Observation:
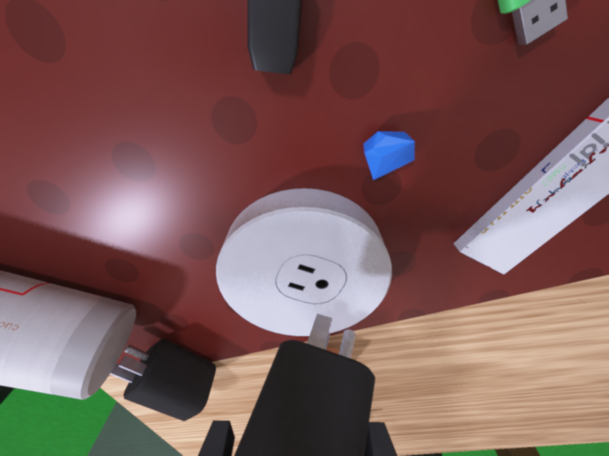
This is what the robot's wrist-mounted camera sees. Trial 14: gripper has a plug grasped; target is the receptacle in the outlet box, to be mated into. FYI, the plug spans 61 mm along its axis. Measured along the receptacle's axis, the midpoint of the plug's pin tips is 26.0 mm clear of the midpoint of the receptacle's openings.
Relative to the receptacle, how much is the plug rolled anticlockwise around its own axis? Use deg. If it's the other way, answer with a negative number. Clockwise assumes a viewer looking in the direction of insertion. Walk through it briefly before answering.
Across its tip, its midline runs from (317, 321) to (356, 333)
Matched to the receptacle, that would run from (318, 318) to (353, 336)
So it's rolled about 22° anticlockwise
Answer: +22
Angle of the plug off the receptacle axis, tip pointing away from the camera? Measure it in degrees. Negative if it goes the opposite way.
-9
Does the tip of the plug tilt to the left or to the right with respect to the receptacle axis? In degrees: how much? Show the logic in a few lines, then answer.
Tip at (336, 327)
30 mm back along its center line: (313, 409)
If it were straight, that would be at (345, 409)
The difference has a component of 31.6 px to the left
At about 3.09 px/mm, that's 31.6 / 3.09 = 10.2 mm
Its back end leans asin(10.2 / 30) = 20° that way, so its tip points to the right
Answer: right, 20°
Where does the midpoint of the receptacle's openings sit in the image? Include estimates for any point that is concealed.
(311, 280)
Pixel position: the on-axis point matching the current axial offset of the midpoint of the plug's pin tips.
(312, 326)
